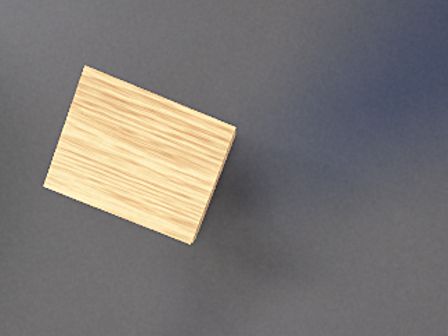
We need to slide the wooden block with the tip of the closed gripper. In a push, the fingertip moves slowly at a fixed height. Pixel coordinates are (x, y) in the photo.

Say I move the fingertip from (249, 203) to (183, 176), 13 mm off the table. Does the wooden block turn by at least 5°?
No.
